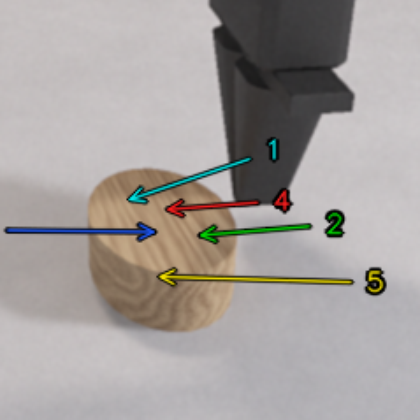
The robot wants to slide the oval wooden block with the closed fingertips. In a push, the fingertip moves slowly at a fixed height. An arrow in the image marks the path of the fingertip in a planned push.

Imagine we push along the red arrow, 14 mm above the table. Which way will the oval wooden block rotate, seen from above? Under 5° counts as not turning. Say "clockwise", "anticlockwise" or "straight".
anticlockwise
